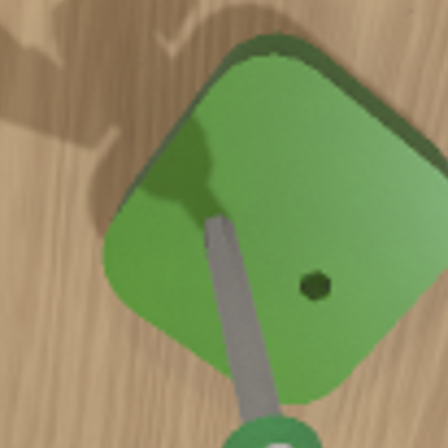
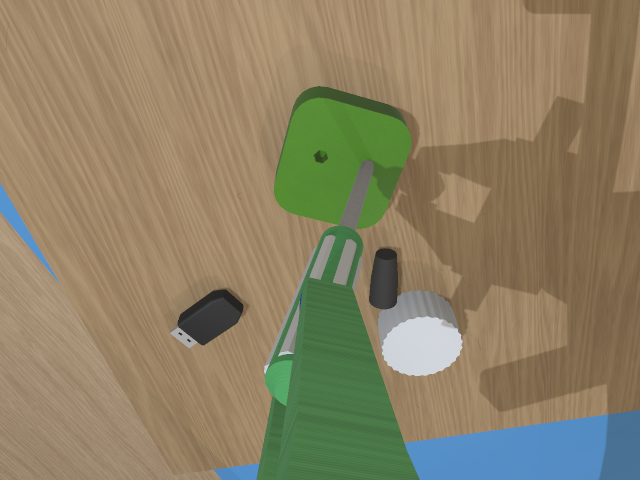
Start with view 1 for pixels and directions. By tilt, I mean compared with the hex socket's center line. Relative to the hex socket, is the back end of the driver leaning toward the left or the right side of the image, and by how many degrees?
Toward the right side, 11 degrees
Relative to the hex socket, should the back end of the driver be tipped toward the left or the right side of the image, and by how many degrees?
Toward the left side, 11 degrees
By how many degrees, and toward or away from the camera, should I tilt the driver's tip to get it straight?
5 degrees, away from the camera.
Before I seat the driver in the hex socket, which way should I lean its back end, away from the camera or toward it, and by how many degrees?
Toward the camera, by 5 degrees.
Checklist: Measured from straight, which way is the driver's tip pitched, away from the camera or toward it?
The tip is pitched 5° toward the camera.
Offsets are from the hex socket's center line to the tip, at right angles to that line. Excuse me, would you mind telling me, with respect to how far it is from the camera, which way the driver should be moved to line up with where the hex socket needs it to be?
Farther from the camera
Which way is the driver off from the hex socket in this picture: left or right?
left
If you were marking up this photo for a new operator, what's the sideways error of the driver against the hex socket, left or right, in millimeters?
Left, 17.9 mm
